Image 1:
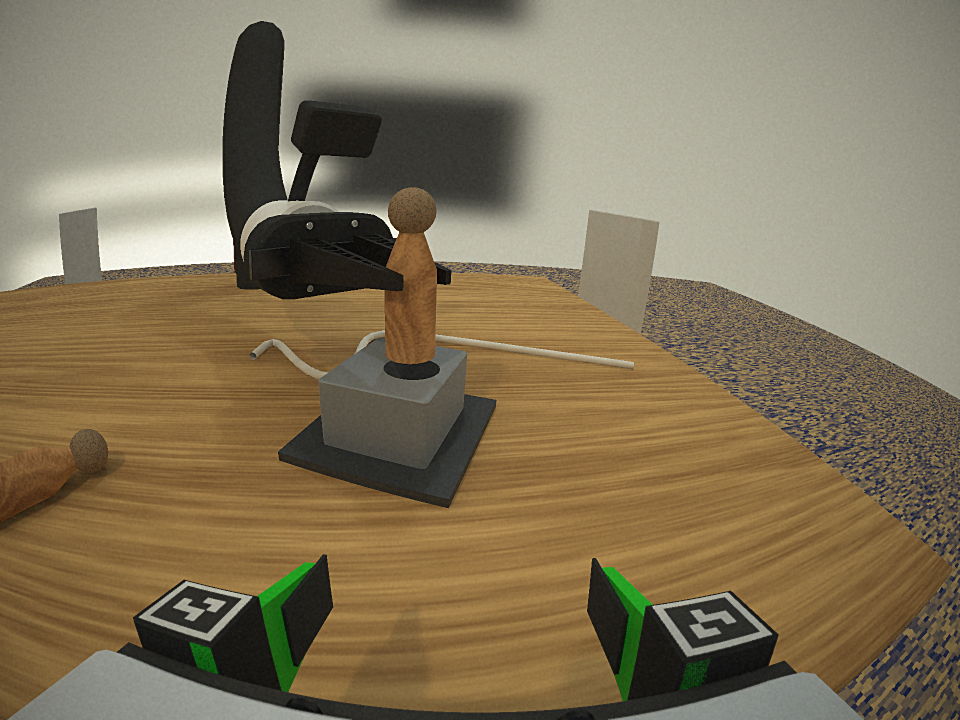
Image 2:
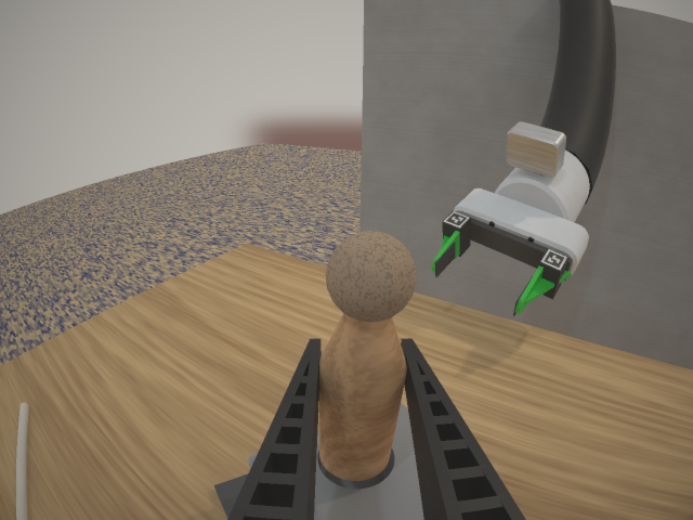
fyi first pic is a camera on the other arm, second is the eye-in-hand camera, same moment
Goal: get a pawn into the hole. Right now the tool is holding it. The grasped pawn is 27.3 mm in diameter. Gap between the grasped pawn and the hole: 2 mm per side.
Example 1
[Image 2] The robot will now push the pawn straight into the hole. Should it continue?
No. Tilt the pawn's upper end 2° to the left, pivoting on its bottom. Shift the pawn 3 mm away from the viewer. Then slide it straight in.
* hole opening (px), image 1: [411, 368]
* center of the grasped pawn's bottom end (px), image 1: [410, 354]
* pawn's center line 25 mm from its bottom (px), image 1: [410, 310]
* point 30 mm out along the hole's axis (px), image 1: [413, 315]
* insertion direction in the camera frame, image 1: [-0.08, 0.93, 0.37]
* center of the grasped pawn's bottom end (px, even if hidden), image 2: [354, 453]
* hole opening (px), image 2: [356, 457]
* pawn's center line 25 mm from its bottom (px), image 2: [358, 411]
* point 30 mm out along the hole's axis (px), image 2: [358, 408]
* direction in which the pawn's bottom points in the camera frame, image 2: [-0.05, 0.91, 0.42]
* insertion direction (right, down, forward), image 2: [-0.01, 0.91, 0.42]
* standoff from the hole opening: 7 mm
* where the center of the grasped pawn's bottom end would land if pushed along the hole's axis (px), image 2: [354, 462]
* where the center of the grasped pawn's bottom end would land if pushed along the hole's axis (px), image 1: [410, 366]

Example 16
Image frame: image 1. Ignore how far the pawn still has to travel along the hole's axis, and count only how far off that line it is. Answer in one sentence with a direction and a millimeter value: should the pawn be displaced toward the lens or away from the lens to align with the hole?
It should be displaced 3 mm toward the lens.

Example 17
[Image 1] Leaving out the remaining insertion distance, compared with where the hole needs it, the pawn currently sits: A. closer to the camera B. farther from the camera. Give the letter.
B
